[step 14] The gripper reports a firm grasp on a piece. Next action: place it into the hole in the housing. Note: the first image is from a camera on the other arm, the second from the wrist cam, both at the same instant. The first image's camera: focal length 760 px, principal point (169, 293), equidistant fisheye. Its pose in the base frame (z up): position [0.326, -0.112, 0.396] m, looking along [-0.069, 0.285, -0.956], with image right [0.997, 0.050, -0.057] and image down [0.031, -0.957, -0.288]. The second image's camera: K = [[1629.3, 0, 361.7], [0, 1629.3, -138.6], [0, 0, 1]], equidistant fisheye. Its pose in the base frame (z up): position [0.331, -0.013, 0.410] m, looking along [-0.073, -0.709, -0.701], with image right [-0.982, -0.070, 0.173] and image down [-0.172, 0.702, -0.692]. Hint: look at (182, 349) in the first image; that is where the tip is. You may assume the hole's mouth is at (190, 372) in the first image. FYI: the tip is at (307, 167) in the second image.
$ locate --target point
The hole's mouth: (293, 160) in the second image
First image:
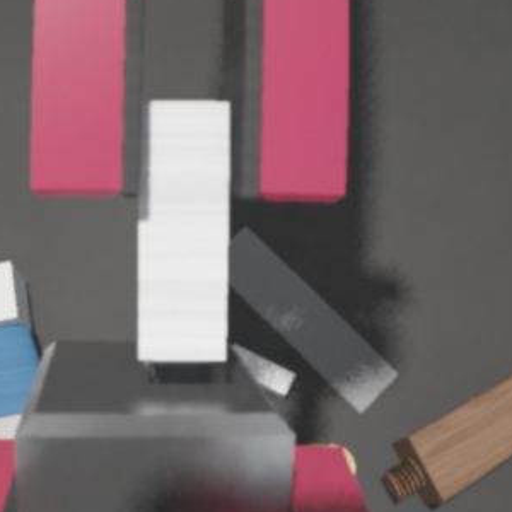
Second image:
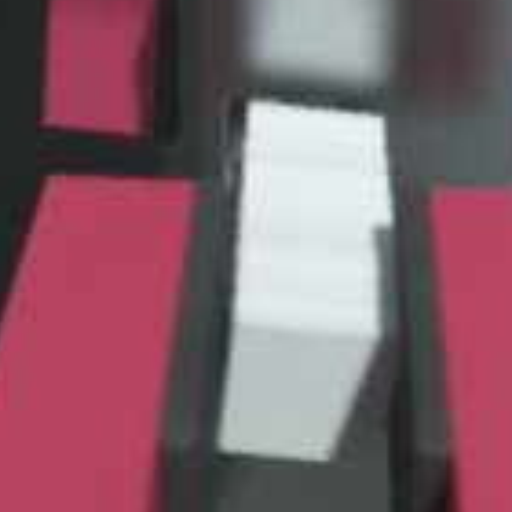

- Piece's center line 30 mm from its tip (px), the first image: (184, 118)
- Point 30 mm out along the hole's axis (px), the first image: (195, 147)
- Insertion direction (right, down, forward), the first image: [-0.02, 0.99, 0.16]
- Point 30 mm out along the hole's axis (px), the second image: (282, 373)
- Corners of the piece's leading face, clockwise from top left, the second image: (250, 102), (381, 117), (362, 229), (236, 215)
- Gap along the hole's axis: 3.6 mm
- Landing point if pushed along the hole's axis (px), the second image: (308, 146)
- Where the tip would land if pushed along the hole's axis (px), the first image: (181, 375)
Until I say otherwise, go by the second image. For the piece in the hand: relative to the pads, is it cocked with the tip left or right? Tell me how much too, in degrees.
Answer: Left, 1°
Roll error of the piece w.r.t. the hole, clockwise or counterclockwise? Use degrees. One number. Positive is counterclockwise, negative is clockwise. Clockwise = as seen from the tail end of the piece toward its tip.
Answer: -6
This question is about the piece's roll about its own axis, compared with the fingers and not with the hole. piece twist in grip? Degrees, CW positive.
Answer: +6°
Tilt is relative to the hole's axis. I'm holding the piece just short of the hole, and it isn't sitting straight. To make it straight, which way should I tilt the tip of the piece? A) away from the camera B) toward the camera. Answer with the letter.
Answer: B
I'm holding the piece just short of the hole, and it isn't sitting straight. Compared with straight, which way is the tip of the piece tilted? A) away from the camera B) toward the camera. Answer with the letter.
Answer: A
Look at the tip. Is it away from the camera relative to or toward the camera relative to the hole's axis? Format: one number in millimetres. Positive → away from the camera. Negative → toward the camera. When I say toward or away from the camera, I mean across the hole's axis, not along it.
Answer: -1.5
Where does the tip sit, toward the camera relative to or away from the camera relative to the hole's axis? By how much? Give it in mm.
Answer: Toward, 1.5 mm
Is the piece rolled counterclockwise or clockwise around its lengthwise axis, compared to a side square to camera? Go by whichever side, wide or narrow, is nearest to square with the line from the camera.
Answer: Clockwise
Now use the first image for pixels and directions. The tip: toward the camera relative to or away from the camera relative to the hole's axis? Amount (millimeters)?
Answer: Toward, 1.6 mm
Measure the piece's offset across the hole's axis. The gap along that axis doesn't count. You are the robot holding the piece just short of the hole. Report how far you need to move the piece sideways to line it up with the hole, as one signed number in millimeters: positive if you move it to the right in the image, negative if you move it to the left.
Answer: +1.1 mm
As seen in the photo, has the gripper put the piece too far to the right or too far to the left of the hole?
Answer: It has put it too far to the left.
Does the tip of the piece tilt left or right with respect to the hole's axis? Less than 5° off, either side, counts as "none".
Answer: none
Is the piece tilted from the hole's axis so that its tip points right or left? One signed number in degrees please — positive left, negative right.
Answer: -1
